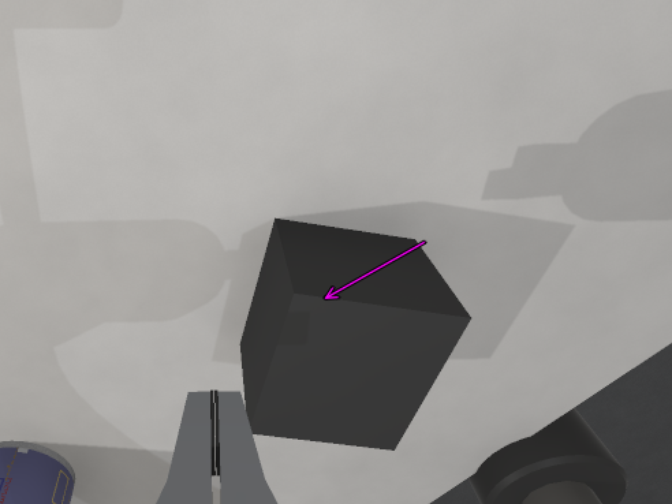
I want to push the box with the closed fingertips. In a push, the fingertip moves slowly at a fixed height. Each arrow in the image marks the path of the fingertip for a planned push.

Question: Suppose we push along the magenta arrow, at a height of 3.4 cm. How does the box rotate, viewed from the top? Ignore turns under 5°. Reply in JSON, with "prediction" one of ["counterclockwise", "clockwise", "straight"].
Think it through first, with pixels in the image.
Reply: The push goes from (424, 242) to (326, 297).
In the image, it goes mostly left.
The center of mass is at (334, 333). Projected to the push's height, it's at (335, 338).
The push's line passes above the center of mass.
Pushing left, above the center of mass, turns it counterclockwise.
Answer: {"prediction": "counterclockwise"}
